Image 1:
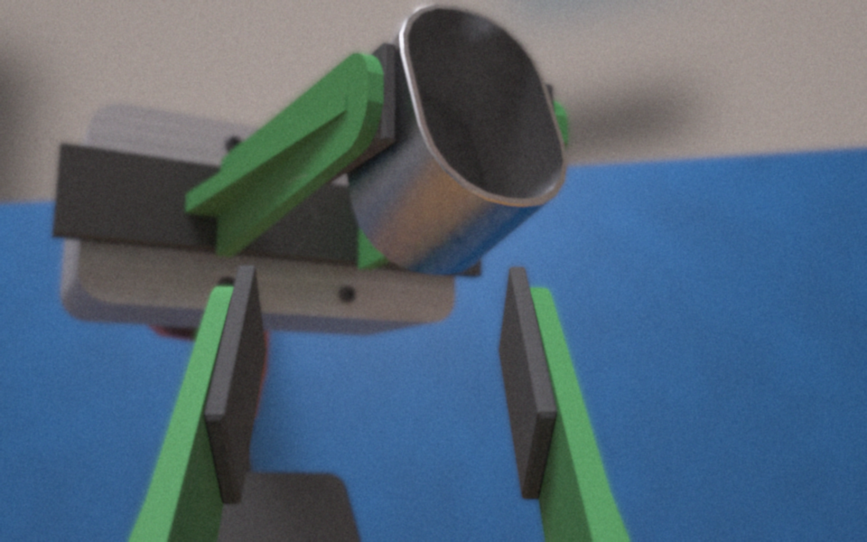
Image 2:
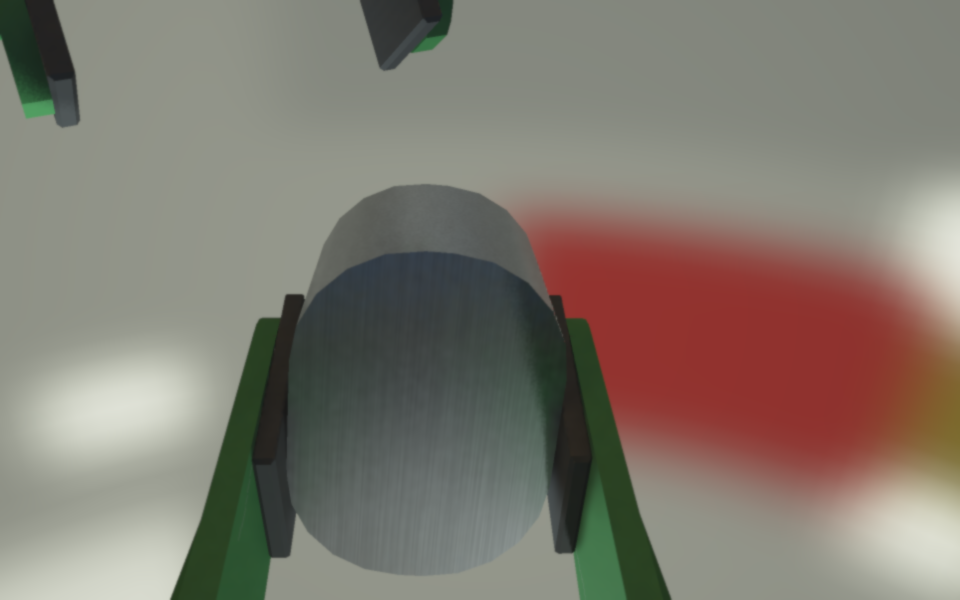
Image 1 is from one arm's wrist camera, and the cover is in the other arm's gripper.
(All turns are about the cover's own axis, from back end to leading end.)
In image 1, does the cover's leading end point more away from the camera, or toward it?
Toward
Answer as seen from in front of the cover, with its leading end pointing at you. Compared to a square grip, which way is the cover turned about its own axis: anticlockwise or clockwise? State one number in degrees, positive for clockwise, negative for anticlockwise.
-4
